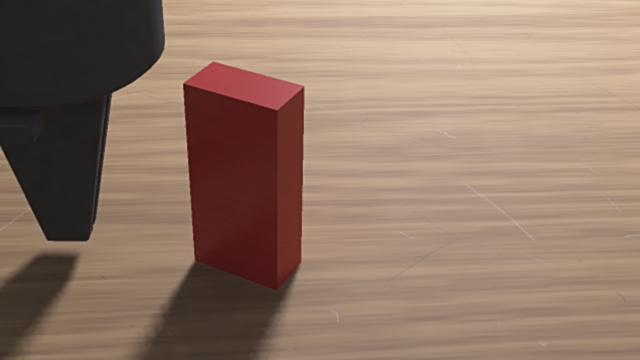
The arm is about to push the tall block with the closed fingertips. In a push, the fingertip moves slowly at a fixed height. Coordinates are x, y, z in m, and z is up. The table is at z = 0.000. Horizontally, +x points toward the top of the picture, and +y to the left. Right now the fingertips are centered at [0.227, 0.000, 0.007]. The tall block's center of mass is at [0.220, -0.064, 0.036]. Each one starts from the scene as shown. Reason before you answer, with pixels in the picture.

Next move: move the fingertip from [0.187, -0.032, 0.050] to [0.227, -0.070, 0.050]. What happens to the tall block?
Center of mass: [246, 178]
Path: [132, 200] to [264, 134]
The push is 0.050 m up, and the edge of the base is 0.010 m past the center of mass.
Tipping takes table friction over about 0.2, and most tables have more.
Answer: It starts to tip over.

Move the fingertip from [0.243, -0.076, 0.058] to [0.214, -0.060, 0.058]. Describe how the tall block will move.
Center of mass: [246, 178]
Path: [283, 89] to [233, 132]
The push is 0.058 m up, and the edge of the base is 0.009 m past the center of mass.
Tipping takes table friction over about 0.2, and most tables have more.
Answer: It starts to tip over.

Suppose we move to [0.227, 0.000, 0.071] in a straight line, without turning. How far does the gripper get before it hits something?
Path of the gripper's tip: [72, 229] to [46, 73]
Height above the table: 0.007 m to 0.071 m
Nothing is in the way.
Answer: All the way
